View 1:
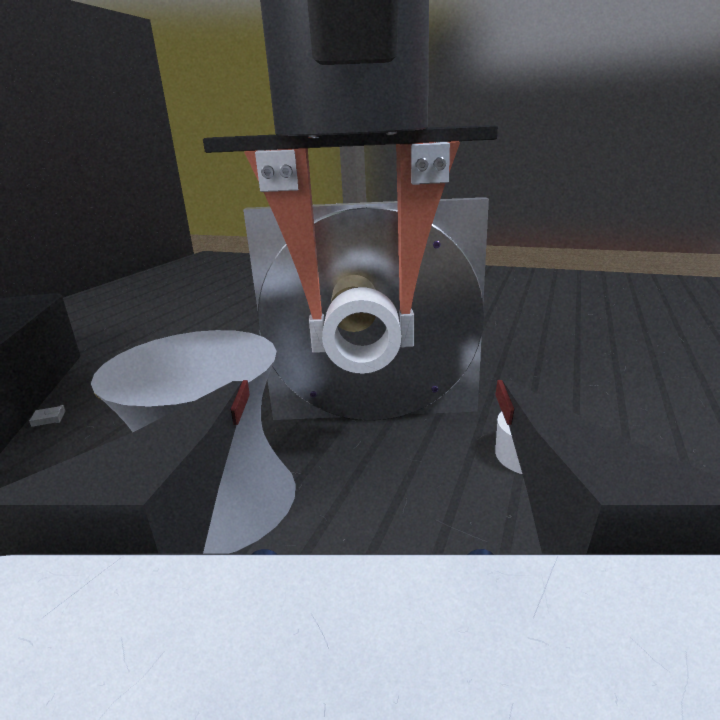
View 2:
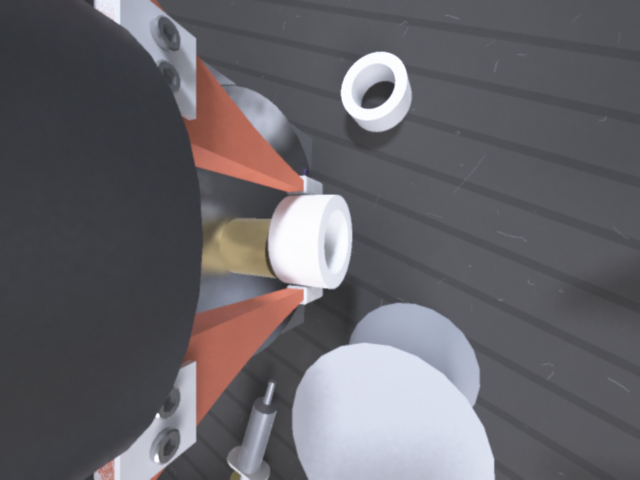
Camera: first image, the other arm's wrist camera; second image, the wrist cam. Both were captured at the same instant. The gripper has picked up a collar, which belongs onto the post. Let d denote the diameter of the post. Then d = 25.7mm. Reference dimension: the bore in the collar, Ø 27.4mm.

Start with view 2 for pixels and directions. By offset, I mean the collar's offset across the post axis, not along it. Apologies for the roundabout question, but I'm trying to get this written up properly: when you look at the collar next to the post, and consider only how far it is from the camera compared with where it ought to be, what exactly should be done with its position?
Move it closer to the camera
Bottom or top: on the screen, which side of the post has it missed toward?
top
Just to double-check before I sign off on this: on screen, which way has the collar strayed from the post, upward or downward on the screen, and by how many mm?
Upward, 5 mm
